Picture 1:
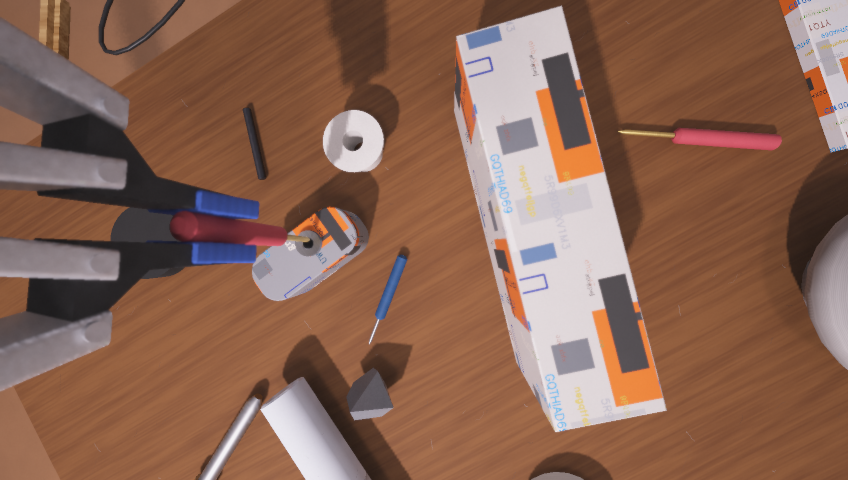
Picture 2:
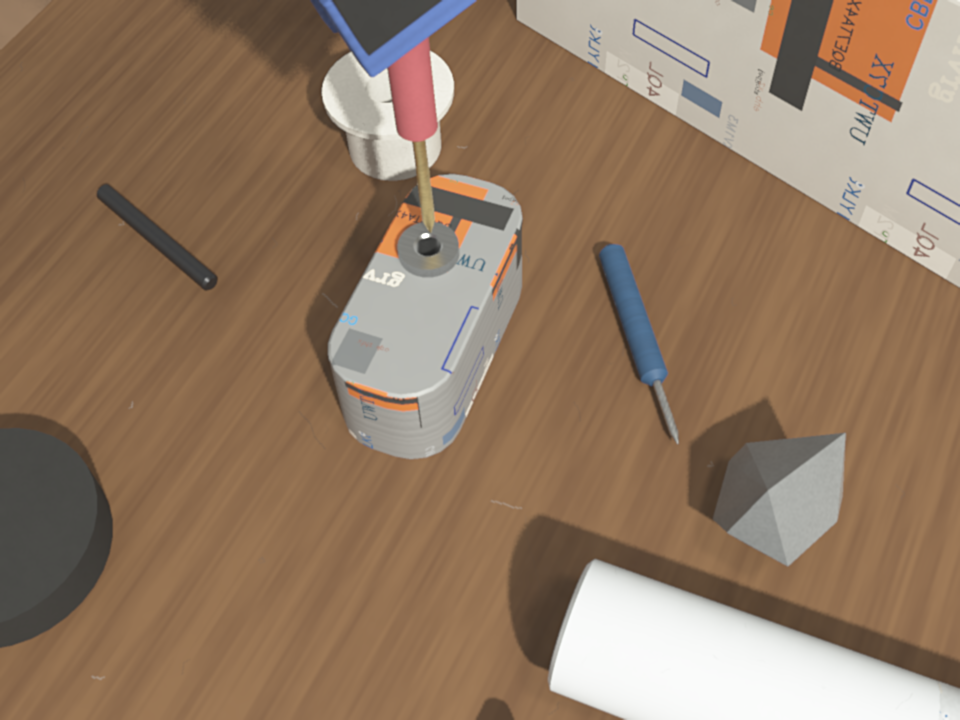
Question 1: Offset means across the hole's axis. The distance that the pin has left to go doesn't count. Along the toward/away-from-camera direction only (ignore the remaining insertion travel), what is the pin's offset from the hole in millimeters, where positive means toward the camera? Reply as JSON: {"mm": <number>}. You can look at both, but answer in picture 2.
{"mm": -3}

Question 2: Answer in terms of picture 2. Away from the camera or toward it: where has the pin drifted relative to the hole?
Away from it

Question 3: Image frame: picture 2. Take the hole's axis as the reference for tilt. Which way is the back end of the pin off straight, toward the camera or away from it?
Away from the camera, by 1.7°.

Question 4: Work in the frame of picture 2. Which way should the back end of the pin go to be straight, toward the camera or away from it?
Toward the camera, by 1.7°.

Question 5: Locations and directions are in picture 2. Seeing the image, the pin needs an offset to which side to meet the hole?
The left

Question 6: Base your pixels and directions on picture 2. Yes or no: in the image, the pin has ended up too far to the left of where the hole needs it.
No

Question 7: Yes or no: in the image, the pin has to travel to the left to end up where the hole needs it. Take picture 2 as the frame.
Yes
